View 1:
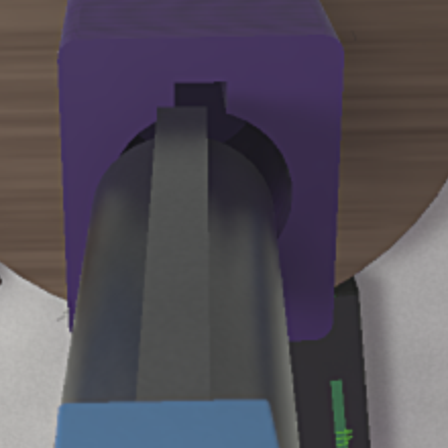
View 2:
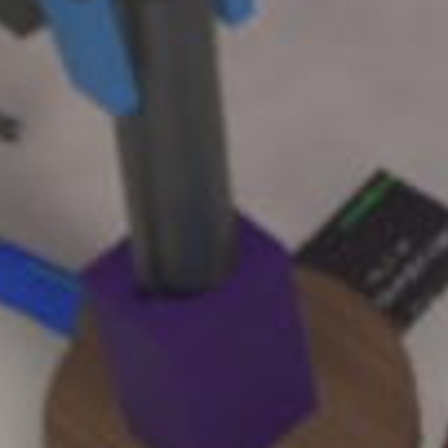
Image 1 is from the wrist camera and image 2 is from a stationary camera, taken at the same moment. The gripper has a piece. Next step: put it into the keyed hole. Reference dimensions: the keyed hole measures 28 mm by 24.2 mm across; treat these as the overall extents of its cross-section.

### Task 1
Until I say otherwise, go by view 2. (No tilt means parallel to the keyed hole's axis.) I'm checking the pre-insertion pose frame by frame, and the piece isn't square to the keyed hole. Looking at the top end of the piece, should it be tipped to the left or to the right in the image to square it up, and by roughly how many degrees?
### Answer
To the left, about 5°
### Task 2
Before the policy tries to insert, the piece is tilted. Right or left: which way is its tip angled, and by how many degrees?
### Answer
Left, 5 degrees
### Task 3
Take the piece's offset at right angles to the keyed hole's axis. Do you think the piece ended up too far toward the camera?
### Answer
Yes
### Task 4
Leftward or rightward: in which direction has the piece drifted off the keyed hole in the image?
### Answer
Rightward
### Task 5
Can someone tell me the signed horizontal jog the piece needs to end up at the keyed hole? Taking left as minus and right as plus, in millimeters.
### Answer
-2.4 mm
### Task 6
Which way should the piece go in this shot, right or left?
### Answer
It should go left.
